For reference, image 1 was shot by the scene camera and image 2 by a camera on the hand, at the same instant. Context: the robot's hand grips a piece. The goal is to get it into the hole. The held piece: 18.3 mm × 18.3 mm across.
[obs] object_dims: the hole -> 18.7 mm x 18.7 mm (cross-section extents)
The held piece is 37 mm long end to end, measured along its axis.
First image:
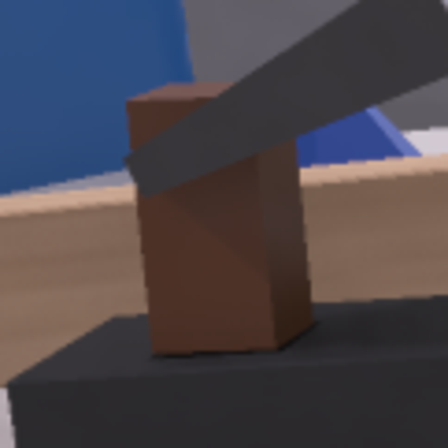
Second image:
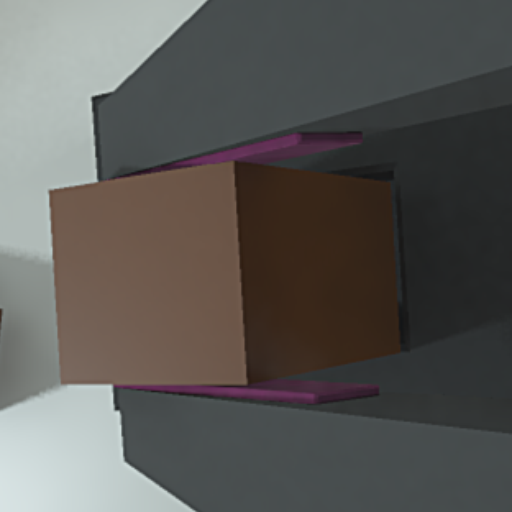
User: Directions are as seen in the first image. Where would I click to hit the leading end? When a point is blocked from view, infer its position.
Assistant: (234, 338)

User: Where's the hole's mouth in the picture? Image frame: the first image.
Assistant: (236, 340)

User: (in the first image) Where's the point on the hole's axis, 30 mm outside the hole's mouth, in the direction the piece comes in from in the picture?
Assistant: (209, 139)

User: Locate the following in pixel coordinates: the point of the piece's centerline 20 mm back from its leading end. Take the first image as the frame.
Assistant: (221, 203)

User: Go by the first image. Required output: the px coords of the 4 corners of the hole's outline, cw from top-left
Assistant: (152, 358), (196, 329), (317, 322), (278, 351)

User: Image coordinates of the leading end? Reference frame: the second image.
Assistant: (310, 274)

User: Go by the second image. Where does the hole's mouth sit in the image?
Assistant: (310, 264)

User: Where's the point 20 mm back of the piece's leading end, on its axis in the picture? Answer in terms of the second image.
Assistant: (228, 277)

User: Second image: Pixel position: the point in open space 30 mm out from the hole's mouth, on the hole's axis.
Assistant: (172, 274)

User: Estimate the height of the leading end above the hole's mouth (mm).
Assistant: 0.6

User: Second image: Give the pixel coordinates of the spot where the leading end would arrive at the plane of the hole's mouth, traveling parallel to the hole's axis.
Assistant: (312, 274)

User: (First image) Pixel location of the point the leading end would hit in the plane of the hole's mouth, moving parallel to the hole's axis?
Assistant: (235, 341)

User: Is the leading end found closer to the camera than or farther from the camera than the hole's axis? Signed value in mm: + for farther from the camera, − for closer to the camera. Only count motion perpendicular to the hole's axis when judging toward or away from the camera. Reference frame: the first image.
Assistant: -1.1

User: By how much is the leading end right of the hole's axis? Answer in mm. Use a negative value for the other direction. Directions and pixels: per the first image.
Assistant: -0.2

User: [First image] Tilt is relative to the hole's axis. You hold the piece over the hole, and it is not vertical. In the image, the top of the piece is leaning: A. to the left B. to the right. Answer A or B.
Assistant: B

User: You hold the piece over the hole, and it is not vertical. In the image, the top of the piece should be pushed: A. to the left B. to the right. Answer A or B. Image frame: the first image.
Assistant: A

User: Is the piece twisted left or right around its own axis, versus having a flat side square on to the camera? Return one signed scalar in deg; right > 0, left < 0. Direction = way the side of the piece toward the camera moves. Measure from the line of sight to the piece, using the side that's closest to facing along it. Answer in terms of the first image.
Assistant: -20

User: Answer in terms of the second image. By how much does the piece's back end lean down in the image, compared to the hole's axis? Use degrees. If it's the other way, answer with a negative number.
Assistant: -1
